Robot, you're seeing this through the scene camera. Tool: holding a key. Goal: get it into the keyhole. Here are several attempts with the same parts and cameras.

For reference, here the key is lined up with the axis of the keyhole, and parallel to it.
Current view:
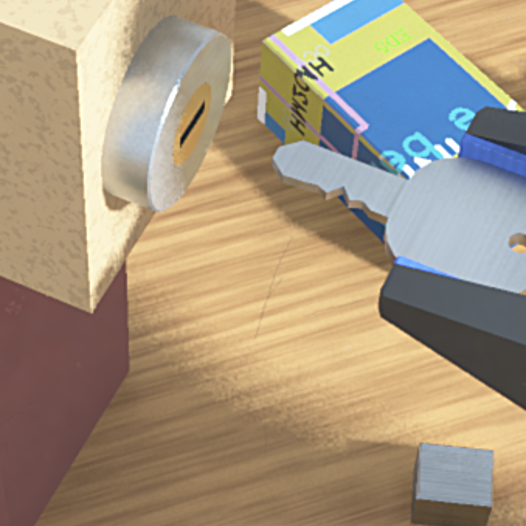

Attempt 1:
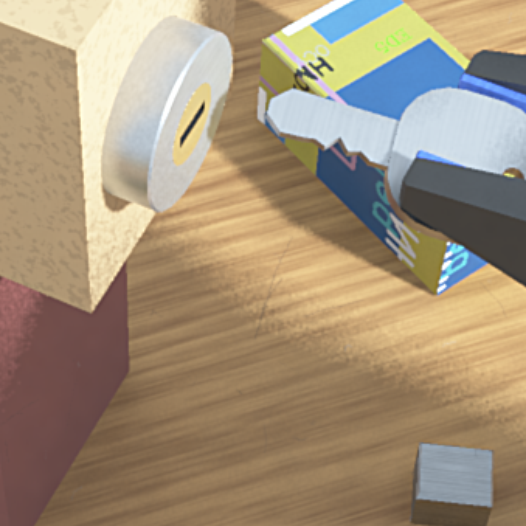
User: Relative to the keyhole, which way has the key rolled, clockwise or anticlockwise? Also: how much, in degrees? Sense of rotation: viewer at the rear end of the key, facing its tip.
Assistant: anticlockwise, 15°
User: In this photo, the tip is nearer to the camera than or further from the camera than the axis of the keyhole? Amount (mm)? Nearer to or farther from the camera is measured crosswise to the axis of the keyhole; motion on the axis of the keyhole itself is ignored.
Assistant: further, 5.1 mm
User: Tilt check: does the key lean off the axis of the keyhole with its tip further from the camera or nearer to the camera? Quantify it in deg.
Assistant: nearer, 17°
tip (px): [268, 108]
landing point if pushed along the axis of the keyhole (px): [214, 88]

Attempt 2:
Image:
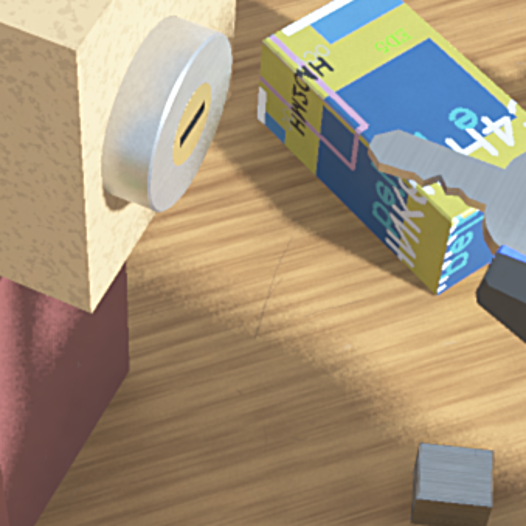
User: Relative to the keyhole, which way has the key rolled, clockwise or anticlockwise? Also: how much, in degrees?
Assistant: clockwise, 2°
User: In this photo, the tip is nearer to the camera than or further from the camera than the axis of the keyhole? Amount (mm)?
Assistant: further, 5.6 mm
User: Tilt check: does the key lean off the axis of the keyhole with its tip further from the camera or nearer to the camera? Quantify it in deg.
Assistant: 0°
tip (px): [371, 144]
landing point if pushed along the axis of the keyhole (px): [215, 86]

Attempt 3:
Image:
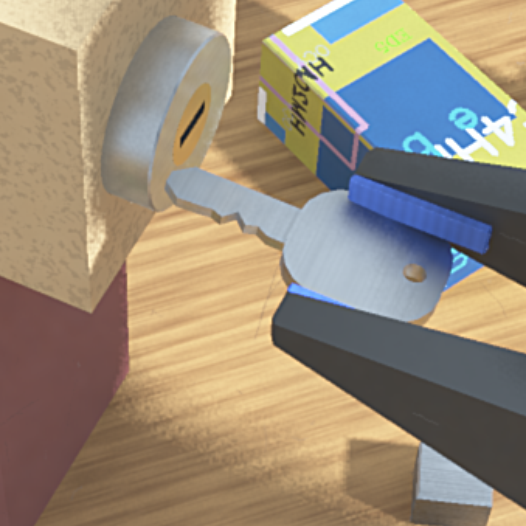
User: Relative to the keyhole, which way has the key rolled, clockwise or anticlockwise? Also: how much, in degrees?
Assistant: clockwise, 9°
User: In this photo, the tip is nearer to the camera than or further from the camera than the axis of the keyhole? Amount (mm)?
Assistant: nearer, 8.6 mm
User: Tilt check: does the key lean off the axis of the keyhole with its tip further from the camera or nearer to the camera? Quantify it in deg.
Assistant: nearer, 7°
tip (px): [168, 180]
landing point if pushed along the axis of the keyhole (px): [156, 175]

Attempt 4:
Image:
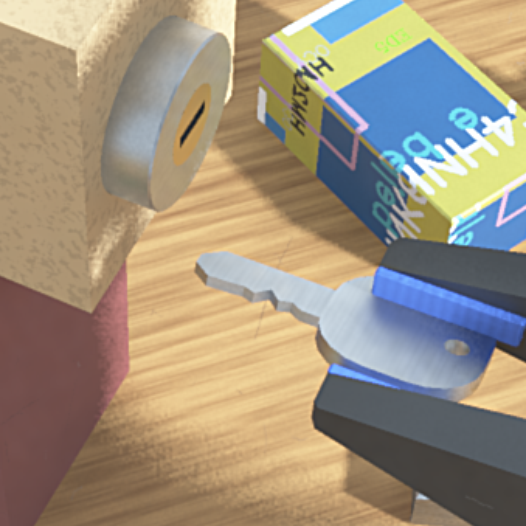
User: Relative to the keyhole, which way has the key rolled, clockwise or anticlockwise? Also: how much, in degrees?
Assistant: clockwise, 21°
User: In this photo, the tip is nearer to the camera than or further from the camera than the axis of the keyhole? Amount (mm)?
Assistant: nearer, 16.7 mm
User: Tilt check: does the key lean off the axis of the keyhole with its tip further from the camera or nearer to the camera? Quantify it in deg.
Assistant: nearer, 2°
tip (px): [198, 262]
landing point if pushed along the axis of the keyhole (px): [119, 231]
